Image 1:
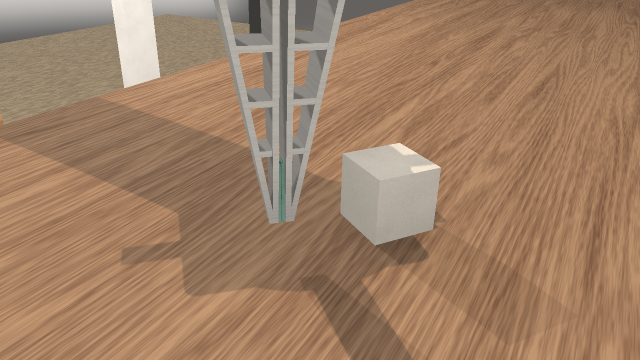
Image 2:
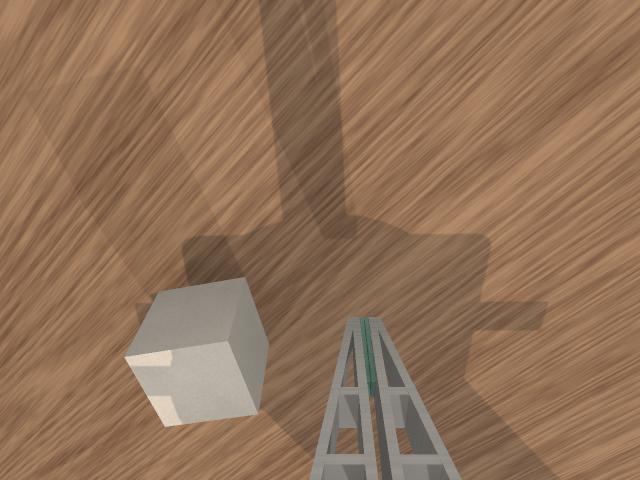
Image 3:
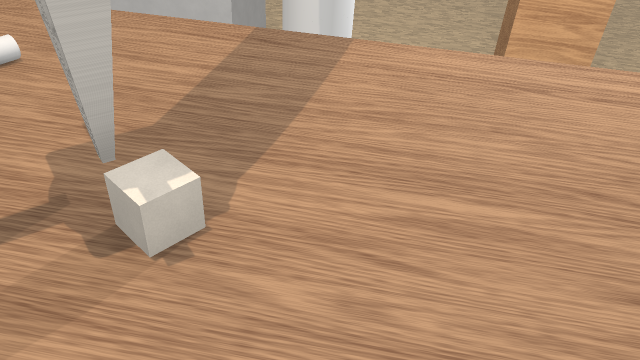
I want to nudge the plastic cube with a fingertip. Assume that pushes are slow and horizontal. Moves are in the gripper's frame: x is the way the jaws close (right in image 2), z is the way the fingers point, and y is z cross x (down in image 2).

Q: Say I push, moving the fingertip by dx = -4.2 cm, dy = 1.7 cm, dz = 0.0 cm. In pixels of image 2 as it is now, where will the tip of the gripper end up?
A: [224, 369]

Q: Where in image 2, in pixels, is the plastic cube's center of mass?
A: [206, 349]

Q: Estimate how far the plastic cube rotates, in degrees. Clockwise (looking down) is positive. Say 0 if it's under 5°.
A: 37

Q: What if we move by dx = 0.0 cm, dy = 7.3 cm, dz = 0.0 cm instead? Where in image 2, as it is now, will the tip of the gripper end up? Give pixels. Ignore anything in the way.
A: [356, 478]

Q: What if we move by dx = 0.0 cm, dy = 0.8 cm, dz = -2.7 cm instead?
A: [370, 422]

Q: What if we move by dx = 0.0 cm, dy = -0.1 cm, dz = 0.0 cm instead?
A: [363, 321]

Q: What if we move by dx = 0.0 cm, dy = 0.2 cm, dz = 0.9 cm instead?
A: [361, 310]

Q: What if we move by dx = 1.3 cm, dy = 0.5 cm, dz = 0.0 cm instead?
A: [407, 337]
